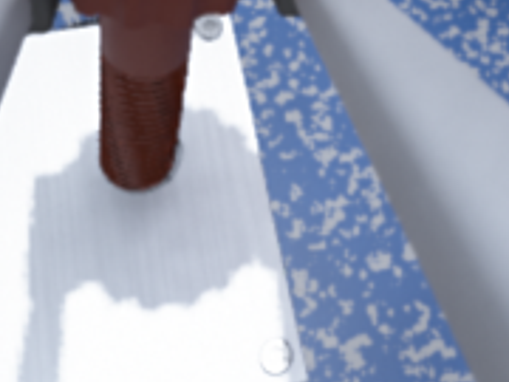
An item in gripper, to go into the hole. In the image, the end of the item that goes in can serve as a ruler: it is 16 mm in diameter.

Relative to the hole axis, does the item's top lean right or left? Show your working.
Lower end at (137, 157)
50 mm back along its center line: (147, 25)
If it were straight, that would be at (130, 42)
The difference has a component of 18.0 px right
At about 6.23 px/mm, that's 18.0 / 6.23 = 2.9 mm
Its top leans asin(2.9 / 50) = 3° that way, so its lower end points left
Answer: right
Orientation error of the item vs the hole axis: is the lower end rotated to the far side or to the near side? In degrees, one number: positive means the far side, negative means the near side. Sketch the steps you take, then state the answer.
Lower end at (137, 157)
50 mm back along its center line: (147, 25)
If it were straight, that would be at (130, 42)
The difference has a component of 16.4 px to the far side
At about 5.3 px/mm, that's 16.4 / 5.3 = 3.1 mm
Its top leans asin(3.1 / 50) = 4° that way, so its lower end points to the near side
Answer: -4
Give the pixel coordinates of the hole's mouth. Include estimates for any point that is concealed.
(140, 153)
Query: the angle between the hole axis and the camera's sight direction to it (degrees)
22°
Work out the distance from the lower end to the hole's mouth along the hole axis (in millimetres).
0.8 mm
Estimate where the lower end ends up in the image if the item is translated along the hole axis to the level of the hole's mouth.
(137, 158)
